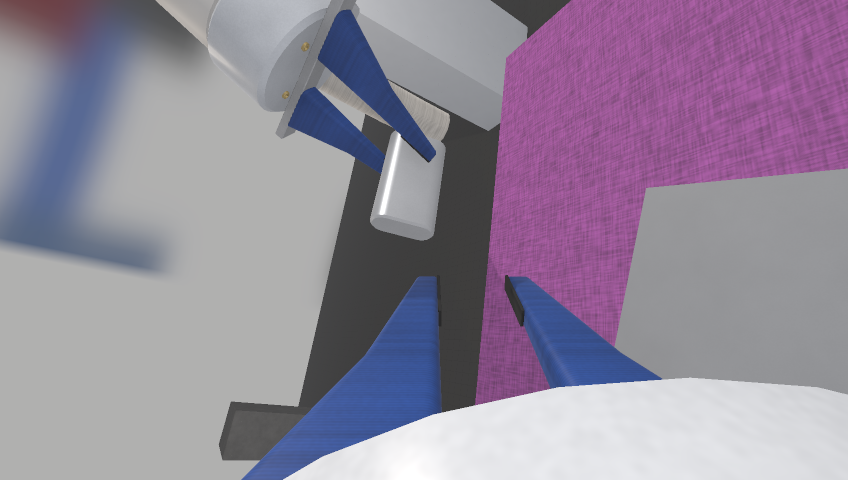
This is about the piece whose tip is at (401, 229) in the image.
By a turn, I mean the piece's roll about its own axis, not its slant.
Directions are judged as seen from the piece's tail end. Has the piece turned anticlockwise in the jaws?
No

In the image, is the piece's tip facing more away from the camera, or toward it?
Toward

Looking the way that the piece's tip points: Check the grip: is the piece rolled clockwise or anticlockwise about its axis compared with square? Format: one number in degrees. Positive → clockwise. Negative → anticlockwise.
17

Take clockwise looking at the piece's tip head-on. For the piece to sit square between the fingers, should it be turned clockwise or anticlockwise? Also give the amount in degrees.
Clockwise, 17 deg
